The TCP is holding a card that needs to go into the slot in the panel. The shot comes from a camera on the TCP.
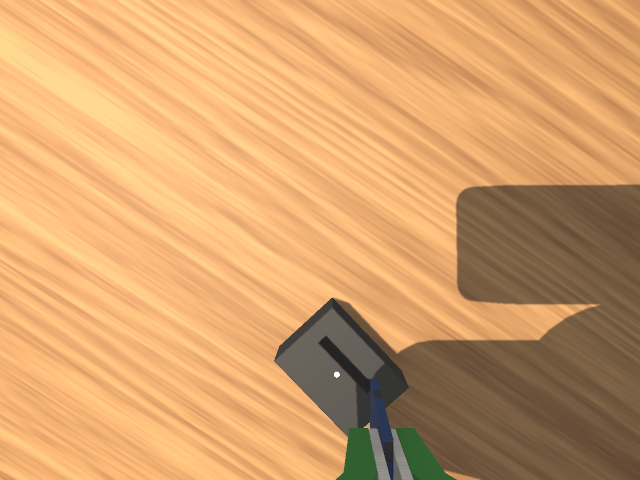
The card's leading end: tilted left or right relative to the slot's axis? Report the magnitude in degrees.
0 degrees

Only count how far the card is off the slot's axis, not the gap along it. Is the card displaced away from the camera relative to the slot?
Yes

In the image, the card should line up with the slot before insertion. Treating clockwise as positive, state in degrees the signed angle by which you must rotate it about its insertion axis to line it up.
-43°

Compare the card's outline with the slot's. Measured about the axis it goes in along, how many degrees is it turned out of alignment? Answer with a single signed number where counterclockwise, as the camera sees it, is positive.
-43 degrees
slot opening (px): [346, 365]
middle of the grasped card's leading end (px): [373, 420]
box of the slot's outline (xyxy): [318, 336, 374, 393]
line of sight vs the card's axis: 28 degrees
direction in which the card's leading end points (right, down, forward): [0.02, -0.09, 1.00]
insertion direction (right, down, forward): [0.02, -0.09, 1.00]
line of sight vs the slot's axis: 21 degrees
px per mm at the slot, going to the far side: 2.7
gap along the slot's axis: 31.5 mm
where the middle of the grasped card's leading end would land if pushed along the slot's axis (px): [365, 376]
